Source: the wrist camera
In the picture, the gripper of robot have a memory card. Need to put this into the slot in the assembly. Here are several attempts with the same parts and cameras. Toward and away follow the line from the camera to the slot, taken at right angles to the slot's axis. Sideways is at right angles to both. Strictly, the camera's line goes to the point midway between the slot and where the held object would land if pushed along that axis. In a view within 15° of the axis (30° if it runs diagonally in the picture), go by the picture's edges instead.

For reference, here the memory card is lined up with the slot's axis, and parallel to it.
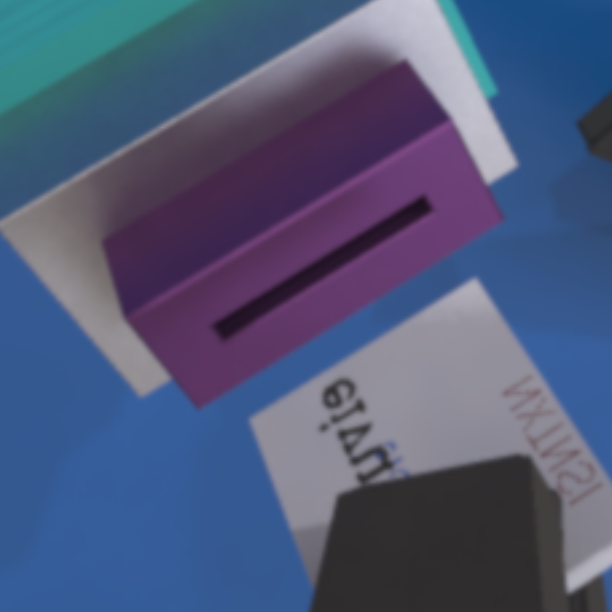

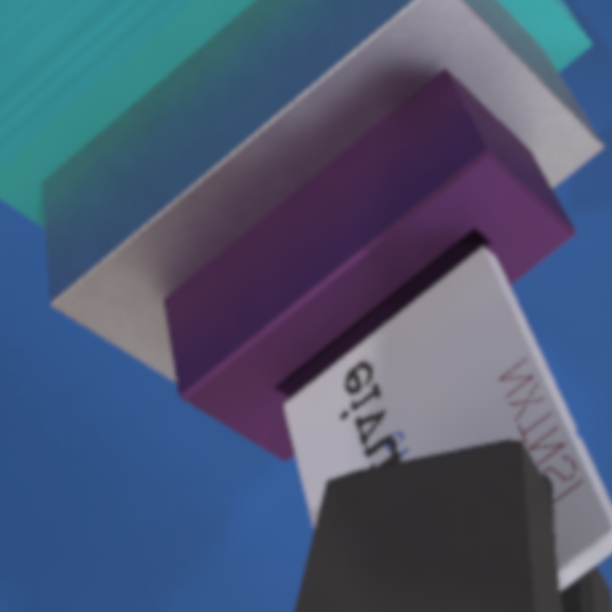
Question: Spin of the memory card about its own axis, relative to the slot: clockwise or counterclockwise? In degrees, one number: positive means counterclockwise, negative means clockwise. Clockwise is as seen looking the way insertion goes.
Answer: 0
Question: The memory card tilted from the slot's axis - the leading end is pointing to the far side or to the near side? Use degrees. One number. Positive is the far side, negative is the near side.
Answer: 0
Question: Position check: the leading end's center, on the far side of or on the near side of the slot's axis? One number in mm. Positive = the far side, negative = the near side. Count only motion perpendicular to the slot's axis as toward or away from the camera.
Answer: -0.1

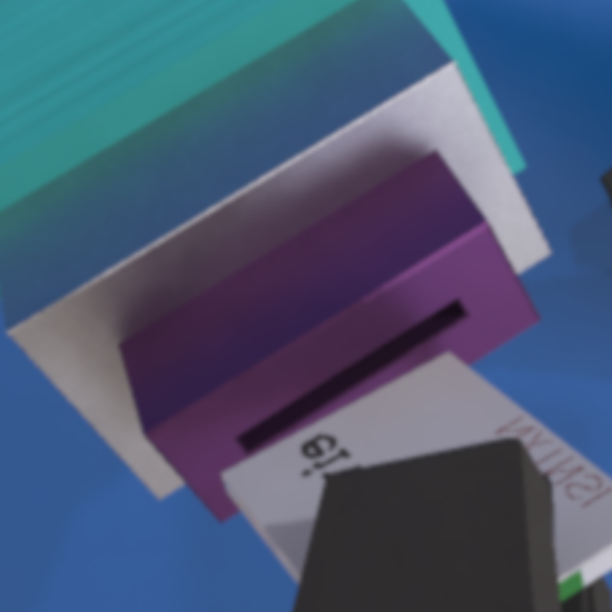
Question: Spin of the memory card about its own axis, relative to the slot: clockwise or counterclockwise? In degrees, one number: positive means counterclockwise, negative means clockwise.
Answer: -16
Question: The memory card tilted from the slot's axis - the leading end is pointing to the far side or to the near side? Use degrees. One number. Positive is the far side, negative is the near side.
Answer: 9
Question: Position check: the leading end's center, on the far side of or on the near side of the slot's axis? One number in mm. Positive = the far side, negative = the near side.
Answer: 0.2

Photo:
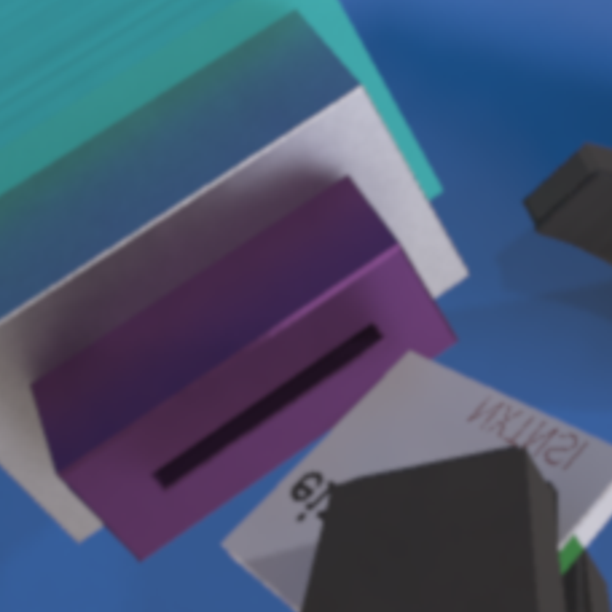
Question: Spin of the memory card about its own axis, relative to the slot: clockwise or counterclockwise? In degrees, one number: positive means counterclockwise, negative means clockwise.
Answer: 0
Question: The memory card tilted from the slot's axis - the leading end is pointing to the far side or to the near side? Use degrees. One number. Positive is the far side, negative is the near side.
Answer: 14
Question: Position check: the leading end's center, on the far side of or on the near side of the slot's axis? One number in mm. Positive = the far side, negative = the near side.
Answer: 2.1

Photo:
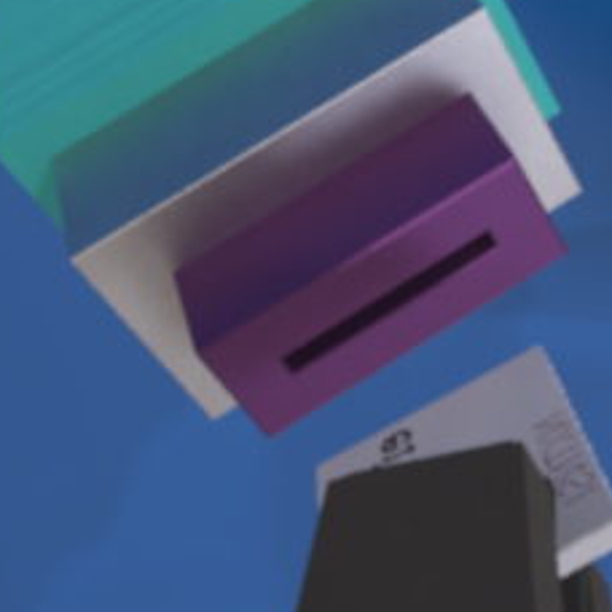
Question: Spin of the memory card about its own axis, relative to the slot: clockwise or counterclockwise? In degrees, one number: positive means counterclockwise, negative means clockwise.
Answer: -2
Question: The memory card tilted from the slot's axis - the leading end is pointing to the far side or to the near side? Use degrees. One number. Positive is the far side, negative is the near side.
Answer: 21
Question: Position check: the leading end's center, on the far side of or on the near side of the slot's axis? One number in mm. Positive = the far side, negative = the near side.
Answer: 3.4

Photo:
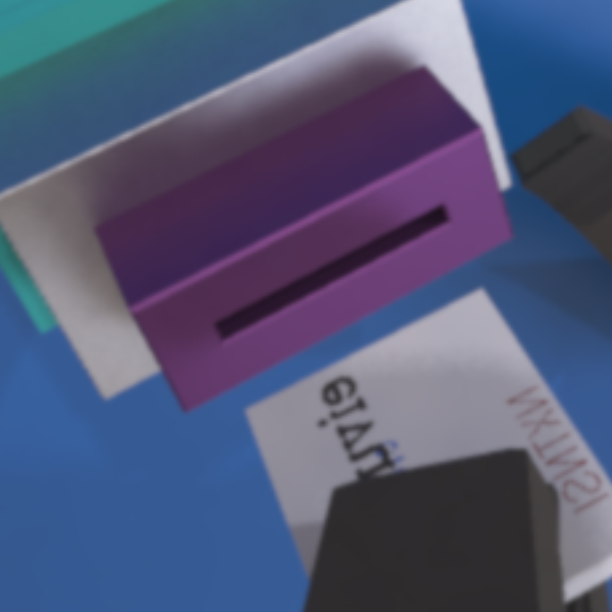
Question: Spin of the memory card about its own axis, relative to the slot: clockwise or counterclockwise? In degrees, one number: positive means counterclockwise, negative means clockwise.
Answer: 2
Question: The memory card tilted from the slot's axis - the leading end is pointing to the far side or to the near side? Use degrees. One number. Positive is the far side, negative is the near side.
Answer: 3
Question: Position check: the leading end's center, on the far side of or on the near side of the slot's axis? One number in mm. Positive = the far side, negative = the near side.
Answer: 2.4
